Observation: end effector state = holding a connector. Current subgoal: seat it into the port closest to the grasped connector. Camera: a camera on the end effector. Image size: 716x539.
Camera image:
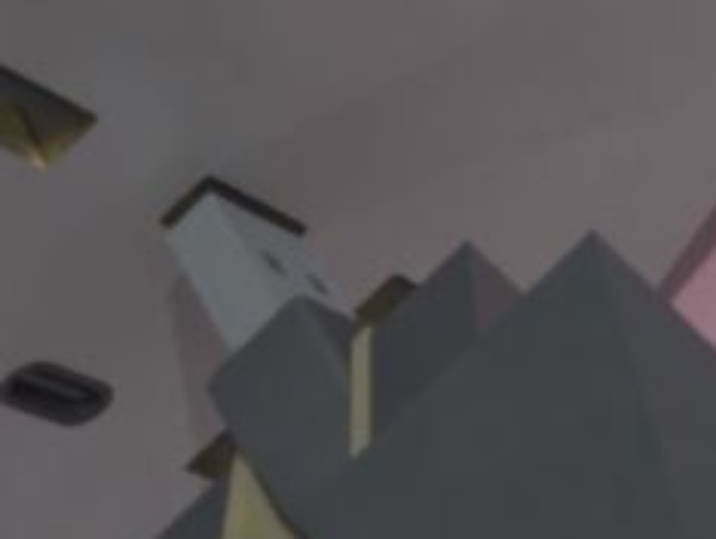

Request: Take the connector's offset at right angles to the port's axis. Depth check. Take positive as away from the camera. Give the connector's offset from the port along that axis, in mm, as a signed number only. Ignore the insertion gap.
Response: -1.2
